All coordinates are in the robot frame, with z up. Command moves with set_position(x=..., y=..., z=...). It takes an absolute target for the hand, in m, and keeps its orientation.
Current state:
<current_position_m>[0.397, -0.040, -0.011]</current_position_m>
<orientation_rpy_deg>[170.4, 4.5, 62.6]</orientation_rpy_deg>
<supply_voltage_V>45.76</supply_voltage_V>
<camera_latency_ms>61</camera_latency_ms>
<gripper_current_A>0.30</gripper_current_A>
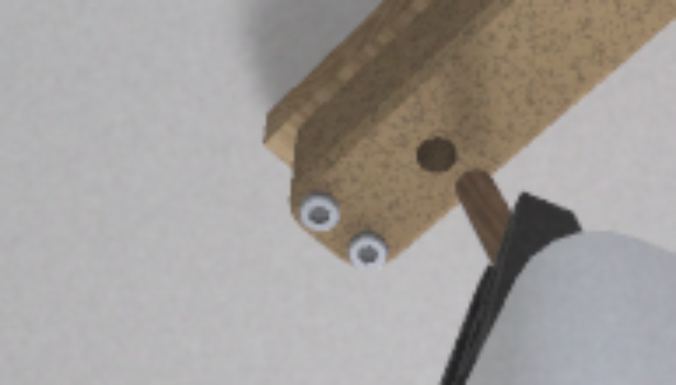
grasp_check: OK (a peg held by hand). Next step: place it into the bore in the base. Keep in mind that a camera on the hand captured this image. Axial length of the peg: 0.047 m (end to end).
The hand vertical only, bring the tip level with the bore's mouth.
set_position(x=0.397, y=-0.040, z=-0.015)
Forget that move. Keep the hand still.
set_position(x=0.397, y=-0.040, z=-0.011)
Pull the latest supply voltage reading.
45.76 V
